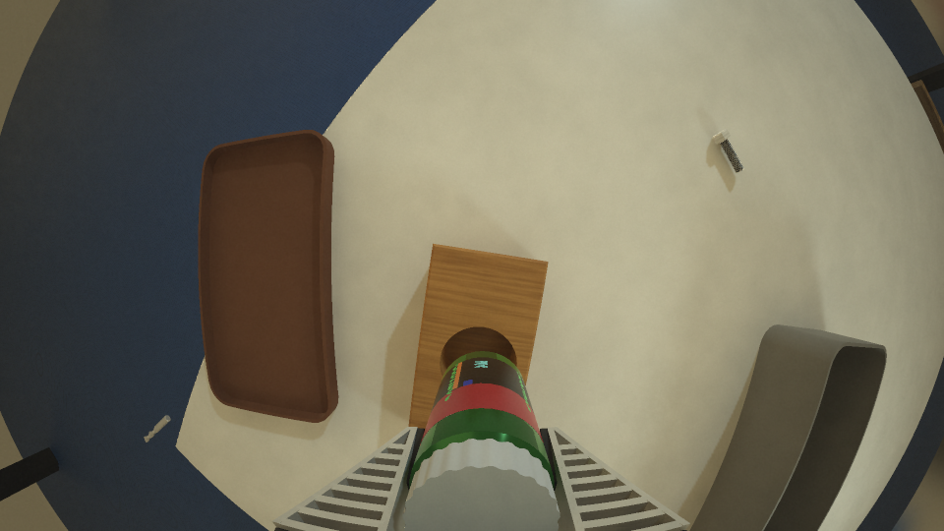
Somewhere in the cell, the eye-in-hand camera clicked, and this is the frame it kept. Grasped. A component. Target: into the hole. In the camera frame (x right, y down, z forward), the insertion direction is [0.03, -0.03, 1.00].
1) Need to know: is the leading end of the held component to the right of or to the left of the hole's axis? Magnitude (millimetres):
right, 2 mm

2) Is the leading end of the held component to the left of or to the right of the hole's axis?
right

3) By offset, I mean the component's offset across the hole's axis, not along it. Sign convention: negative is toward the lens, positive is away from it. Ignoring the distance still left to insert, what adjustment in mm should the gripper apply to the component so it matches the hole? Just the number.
-4

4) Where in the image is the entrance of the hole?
(478, 364)

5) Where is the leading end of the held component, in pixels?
(482, 389)

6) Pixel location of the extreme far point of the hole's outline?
(477, 399)

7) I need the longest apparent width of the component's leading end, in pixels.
74 px

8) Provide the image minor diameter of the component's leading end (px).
68 px

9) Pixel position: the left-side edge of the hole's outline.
(439, 363)

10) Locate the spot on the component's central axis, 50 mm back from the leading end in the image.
(482, 445)

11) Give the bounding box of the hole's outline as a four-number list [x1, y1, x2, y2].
[439, 326, 516, 399]

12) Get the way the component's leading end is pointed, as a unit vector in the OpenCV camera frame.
[0.03, -0.03, 1.00]

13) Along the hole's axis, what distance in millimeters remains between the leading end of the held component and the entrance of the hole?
25 mm

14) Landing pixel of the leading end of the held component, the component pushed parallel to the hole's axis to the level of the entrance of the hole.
(482, 372)

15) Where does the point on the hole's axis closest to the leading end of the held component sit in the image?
(477, 380)

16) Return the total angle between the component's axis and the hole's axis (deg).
0.0°
